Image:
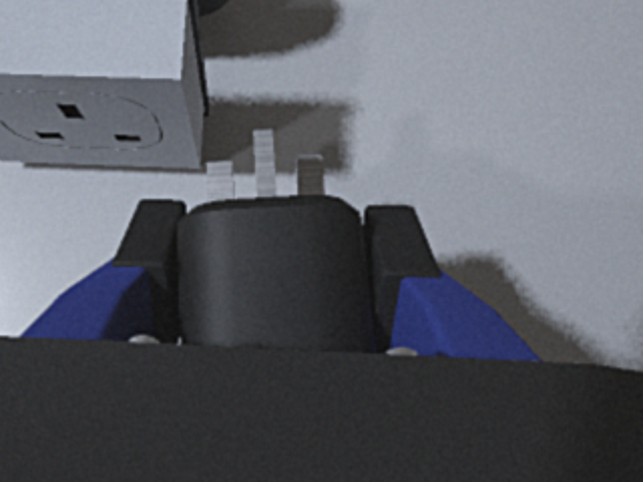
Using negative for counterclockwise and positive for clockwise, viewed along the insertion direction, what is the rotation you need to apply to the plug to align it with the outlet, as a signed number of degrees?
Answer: +3°
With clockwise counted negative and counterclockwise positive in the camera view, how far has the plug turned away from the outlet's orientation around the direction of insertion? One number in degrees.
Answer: +3°
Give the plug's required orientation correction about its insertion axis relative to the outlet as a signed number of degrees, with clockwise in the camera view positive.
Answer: 3°
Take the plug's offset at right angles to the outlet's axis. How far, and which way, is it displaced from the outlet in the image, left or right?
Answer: 45.3 mm right
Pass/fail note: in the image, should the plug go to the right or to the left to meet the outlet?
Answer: To the left
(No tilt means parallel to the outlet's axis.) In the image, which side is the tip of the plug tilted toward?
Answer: Left
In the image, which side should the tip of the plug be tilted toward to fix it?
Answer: Right
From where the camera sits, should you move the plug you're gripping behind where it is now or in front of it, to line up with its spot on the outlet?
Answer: Behind
